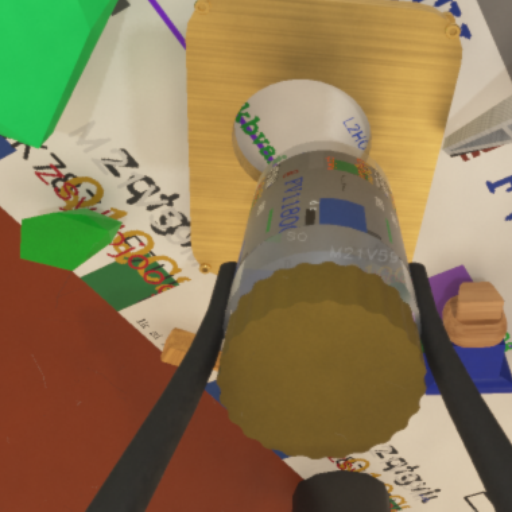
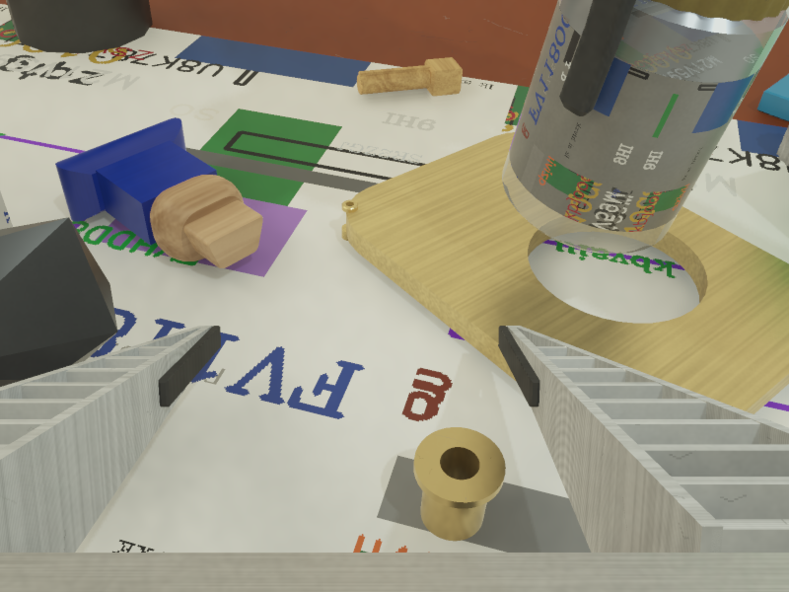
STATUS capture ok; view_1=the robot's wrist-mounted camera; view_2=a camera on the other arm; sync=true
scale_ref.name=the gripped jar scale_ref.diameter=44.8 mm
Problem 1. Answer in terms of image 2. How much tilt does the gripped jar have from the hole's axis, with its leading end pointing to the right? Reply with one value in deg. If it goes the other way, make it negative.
-8.4
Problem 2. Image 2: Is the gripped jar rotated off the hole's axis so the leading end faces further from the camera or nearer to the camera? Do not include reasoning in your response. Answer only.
Further
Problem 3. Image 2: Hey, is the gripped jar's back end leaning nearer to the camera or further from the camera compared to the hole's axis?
Nearer
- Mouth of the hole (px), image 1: (301, 141)
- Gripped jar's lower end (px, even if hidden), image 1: (323, 200)
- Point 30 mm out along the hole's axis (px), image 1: (298, 196)
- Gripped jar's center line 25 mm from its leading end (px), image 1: (323, 245)
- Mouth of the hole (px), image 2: (616, 262)
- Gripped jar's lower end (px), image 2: (583, 198)
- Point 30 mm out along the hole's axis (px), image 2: (643, 168)
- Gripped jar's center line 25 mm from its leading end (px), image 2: (619, 117)
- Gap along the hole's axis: 1.94 cm
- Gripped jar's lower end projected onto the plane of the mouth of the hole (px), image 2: (569, 257)
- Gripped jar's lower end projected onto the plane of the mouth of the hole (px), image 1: (323, 165)
